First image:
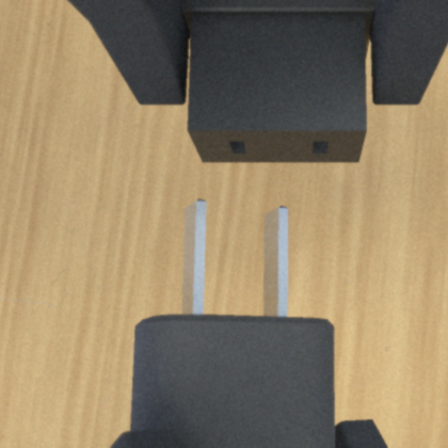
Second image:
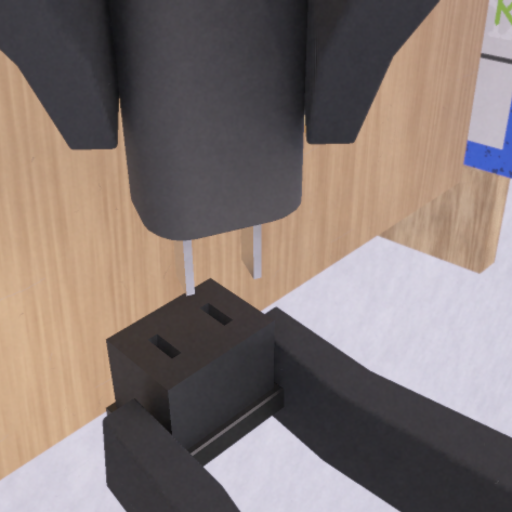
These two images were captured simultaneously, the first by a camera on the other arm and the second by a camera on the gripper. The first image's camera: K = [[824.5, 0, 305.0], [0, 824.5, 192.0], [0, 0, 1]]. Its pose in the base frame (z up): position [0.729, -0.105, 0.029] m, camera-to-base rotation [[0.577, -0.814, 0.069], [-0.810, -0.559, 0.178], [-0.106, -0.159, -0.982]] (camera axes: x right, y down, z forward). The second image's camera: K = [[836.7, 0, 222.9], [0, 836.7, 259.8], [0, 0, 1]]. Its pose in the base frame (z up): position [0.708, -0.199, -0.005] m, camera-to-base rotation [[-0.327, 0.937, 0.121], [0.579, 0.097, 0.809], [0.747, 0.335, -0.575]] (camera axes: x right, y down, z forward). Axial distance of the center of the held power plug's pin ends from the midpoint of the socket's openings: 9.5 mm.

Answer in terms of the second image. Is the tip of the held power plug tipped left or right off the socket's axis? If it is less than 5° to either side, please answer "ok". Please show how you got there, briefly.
Tip at (218, 277)
30 mm back along its center line: (212, 131)
If it were straight, that would be at (212, 131)
The difference has a component of 0.0 px right
At about 6.24 px/mm, that's 0.0 / 6.24 = 0.0 mm
Its back end leans asin(0.0 / 30) = 0° that way
Answer: ok
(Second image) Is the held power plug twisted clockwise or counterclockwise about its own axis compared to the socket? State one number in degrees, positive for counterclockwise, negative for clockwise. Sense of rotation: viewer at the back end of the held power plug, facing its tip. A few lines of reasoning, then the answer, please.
Across its tip, its midline runs from (181, 287) to (255, 269)
Matched to the socket, that would run from (189, 295) to (246, 261)
So it's rolled about 23° clockwise
Answer: -23
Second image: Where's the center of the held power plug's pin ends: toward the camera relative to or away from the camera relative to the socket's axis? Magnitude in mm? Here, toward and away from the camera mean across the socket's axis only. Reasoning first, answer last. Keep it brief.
The second image: tip at (218, 277), socket at (190, 329)
The first image: tip at (236, 206), socket at (279, 147)
Let g be the gap along the axis, d the offset away from the second image's camera, and s the offset to the right in the second image
s ≈ 5.7 mm
In the second image it looks 9.0 mm out along the axis: 0.74 g + 0.67 d - 0.02 s = 9.0
In the first image it looks 8.9 mm out along the axis: 0.96 g + 0.22 d - 0.17 s = 8.9
Solving: g = 9.6 mm, d = 3.0 mm
Answer: Away, 3.0 mm
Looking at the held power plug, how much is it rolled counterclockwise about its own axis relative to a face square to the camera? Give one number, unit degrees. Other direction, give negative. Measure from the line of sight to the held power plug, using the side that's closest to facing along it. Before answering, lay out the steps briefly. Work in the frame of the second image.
Across its tip, its midline runs from (181, 287) to (255, 269)
Square to the camera, that would run from (179, 279) to (257, 276)
So it's rolled about 18° counterclockwise
Answer: 18
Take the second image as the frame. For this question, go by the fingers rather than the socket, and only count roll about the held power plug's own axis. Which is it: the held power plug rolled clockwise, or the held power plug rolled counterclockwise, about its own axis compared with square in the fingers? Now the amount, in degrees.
Counterclockwise, 20°
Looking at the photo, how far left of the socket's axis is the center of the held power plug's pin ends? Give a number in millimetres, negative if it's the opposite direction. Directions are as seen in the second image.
-5.7
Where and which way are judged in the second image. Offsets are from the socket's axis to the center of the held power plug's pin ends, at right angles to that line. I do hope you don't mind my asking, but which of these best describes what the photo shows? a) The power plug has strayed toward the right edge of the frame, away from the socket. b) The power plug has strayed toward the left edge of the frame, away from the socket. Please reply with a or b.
a
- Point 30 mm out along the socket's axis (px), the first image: (277, 344)
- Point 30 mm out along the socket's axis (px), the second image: (181, 193)
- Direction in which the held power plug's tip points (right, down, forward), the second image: [0.03, 0.79, 0.61]
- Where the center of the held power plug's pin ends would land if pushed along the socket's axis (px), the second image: (220, 317)
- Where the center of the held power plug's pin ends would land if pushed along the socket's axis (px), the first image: (237, 145)
